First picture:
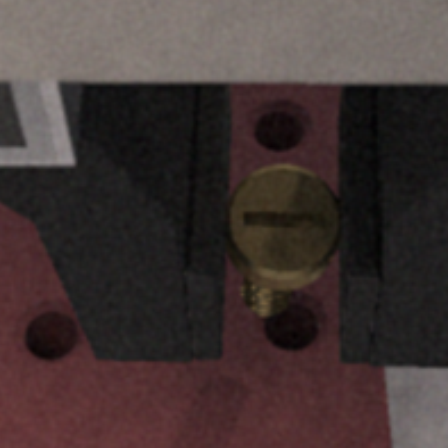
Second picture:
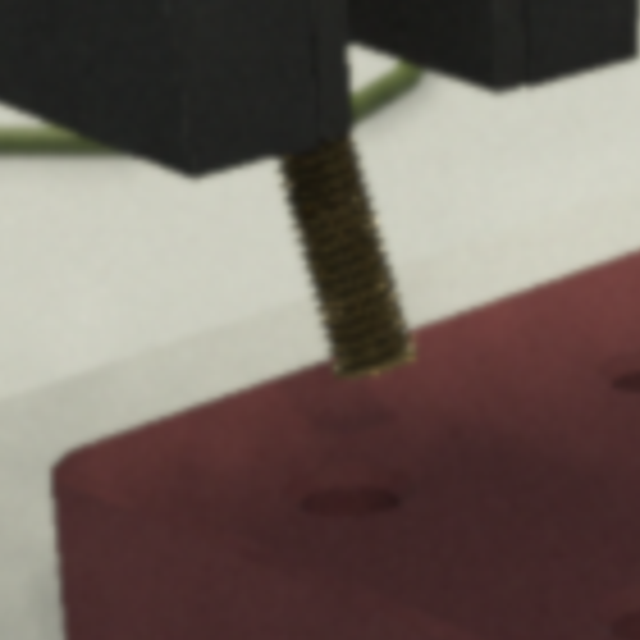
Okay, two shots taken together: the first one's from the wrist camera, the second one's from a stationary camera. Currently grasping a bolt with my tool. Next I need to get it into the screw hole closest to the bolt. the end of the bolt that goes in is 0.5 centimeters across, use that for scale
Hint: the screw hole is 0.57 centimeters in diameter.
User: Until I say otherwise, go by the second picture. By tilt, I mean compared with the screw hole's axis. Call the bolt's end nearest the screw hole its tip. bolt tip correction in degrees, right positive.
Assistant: -13
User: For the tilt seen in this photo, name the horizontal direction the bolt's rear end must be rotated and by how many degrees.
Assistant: Right, 13°
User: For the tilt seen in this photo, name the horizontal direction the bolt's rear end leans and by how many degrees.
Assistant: Left, 13°
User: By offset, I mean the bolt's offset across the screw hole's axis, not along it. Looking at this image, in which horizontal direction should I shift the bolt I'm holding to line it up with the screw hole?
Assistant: To the left.
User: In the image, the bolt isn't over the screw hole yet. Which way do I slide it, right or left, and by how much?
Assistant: Left, 1.9 mm
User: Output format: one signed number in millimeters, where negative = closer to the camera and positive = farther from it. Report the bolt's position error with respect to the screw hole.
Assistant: 1.7
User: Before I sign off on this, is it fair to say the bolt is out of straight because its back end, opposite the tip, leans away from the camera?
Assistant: Yes
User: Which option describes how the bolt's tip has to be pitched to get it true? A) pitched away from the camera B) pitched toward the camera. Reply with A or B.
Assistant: A
